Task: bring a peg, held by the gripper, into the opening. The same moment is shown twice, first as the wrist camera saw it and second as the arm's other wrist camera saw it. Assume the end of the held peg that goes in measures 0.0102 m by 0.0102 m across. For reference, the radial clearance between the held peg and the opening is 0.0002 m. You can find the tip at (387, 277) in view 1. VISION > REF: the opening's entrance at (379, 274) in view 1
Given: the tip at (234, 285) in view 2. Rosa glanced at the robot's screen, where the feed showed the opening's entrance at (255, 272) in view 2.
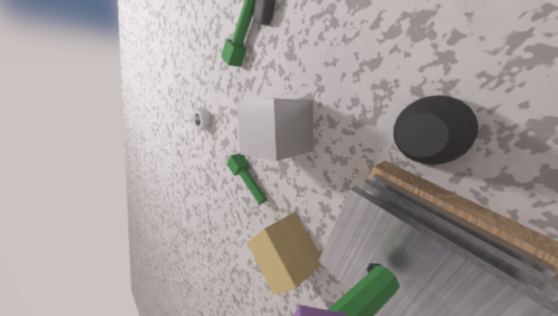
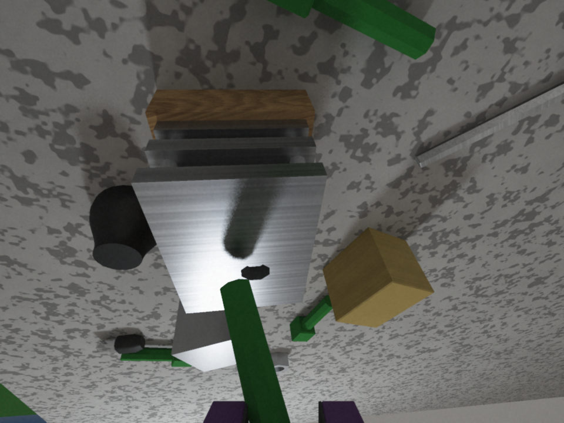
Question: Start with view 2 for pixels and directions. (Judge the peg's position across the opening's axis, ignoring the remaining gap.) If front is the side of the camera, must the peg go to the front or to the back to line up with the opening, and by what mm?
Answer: To the back, 3 mm.
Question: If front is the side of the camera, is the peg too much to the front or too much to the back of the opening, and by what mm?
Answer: Too much to the front, 3 mm.
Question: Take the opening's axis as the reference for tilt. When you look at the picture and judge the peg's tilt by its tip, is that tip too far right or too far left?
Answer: The tip is too far left.
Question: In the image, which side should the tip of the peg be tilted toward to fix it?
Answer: Right
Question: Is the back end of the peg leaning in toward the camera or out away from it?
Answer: away
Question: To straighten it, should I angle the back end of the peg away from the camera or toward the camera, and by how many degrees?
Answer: Toward the camera, 9.3 degrees
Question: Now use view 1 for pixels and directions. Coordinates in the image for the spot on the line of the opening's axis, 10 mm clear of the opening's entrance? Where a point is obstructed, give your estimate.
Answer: (370, 287)
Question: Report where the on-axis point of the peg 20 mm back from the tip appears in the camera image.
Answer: (355, 308)
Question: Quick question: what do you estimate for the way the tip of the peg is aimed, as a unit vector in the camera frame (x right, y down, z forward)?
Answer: [0.83, -0.29, 0.48]
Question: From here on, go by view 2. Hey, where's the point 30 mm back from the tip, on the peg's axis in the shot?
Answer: (259, 381)
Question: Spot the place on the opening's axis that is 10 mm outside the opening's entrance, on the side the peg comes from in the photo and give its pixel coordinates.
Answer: (256, 296)
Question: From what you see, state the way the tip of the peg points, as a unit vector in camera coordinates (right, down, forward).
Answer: [-0.33, -0.77, 0.54]
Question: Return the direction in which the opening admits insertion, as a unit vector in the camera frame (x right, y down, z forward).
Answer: [-0.12, -0.69, 0.71]
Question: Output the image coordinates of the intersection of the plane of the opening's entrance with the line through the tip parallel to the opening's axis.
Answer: (234, 269)
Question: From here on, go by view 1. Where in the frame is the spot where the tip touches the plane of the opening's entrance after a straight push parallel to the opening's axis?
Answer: (392, 269)
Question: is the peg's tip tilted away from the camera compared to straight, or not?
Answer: no
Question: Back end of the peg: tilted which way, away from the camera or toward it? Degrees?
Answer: Away from the camera, 13.0°
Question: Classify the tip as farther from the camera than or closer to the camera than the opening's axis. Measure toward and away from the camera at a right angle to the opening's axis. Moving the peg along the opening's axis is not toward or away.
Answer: closer
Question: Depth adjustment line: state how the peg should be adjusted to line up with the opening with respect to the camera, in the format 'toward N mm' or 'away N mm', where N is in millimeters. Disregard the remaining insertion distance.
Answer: away 7 mm
